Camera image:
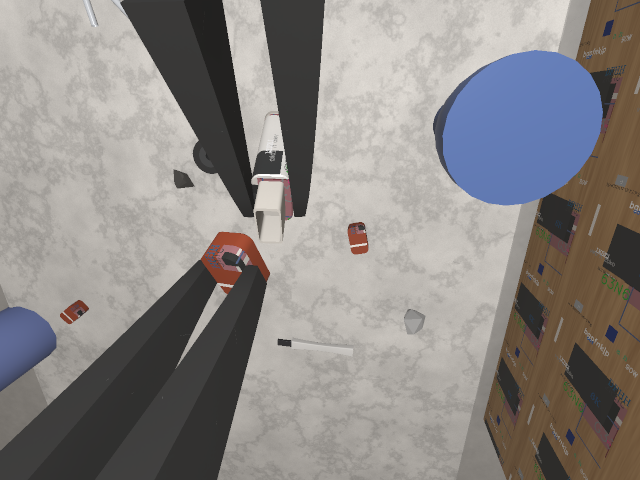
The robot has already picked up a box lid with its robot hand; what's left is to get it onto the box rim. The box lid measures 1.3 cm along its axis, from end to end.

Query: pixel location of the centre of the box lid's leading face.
(245, 255)
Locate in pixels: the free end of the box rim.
(268, 227)
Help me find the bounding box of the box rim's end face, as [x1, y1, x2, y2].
[252, 208, 282, 243]
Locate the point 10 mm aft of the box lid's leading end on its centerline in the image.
(234, 274)
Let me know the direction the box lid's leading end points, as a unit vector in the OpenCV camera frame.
[0.30, -0.73, 0.61]
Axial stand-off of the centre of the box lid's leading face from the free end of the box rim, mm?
15 mm
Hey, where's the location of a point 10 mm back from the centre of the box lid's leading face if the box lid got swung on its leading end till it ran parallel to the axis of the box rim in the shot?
(241, 274)
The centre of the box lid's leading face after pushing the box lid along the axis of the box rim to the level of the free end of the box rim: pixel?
(250, 229)
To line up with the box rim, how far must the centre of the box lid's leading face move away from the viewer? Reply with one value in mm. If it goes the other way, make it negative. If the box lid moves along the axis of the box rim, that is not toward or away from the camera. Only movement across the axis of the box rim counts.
-4
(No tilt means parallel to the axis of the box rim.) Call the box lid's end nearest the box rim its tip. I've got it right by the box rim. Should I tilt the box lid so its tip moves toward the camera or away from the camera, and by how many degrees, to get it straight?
Tip away from the camera, 5°
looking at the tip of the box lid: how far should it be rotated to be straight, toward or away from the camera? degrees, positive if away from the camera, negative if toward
+5°
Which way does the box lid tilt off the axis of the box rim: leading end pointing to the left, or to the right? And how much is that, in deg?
right, 16 degrees
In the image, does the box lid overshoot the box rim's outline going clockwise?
No.
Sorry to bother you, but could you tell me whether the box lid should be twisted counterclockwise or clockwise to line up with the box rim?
Clockwise
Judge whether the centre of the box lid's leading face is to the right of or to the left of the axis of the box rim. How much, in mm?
left, 8 mm
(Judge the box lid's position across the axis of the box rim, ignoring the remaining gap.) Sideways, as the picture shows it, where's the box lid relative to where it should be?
Too far left
